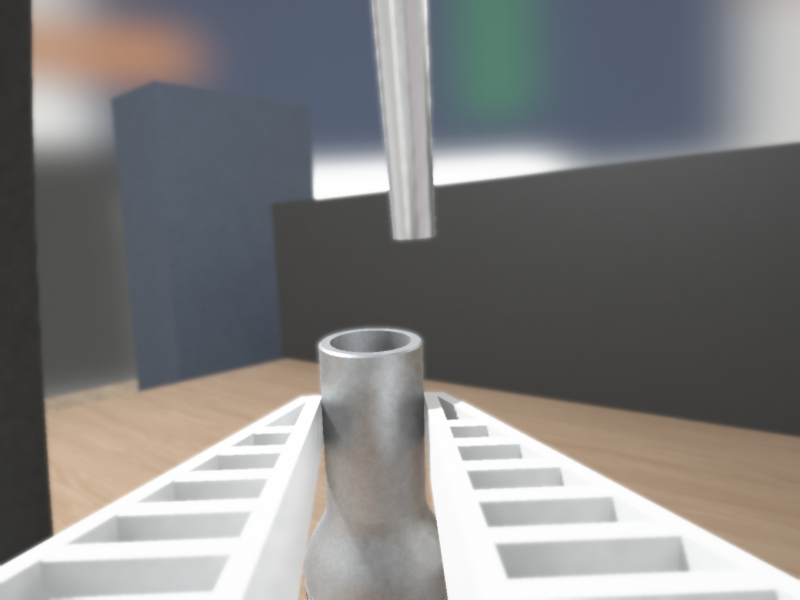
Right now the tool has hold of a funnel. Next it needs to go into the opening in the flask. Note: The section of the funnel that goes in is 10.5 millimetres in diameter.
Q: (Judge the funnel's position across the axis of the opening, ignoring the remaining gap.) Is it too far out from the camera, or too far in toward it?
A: Too far in toward the camera, 4.3 mm.
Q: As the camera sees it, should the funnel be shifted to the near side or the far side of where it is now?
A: the far side
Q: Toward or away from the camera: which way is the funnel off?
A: Toward the camera
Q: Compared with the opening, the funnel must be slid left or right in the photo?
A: Left
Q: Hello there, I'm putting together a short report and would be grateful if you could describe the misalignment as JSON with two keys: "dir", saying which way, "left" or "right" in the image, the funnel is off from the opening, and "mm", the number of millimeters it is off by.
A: {"dir": "right", "mm": 9.5}
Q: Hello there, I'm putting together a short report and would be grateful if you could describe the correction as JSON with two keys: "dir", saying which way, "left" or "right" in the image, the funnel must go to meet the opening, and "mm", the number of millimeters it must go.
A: {"dir": "left", "mm": 9.5}
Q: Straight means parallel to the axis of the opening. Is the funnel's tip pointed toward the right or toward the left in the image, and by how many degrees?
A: Toward the right, 2.5°
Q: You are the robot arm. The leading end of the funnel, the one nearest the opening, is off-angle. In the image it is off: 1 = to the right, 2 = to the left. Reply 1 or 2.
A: 1
